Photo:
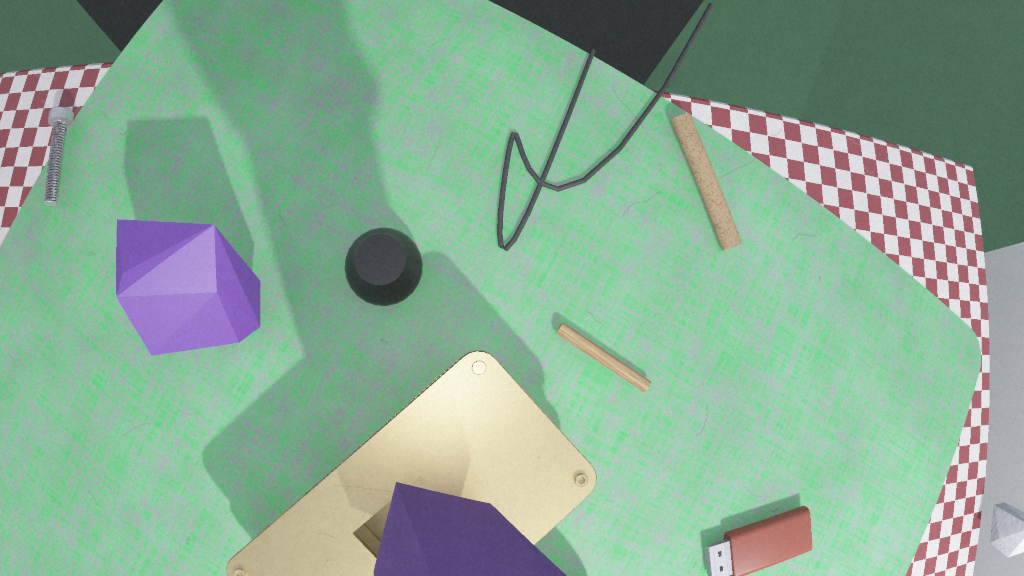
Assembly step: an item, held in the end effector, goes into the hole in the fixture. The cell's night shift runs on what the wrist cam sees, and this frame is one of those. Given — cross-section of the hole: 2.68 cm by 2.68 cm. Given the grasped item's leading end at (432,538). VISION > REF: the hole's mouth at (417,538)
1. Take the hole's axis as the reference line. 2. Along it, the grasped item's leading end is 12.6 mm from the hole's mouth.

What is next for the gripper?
Swing the item's tail end 8° to the left, pivoting on its leading end. Turn it 33° clockwise, as seen from its tail end. Move the item 4.0 mm to the left and 3.8 mm away from the viewer. Then guide it straight in.
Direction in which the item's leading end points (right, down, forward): [-0.26, 0.12, 0.96]
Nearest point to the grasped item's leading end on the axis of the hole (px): (416,550)
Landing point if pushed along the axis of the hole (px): (432,527)
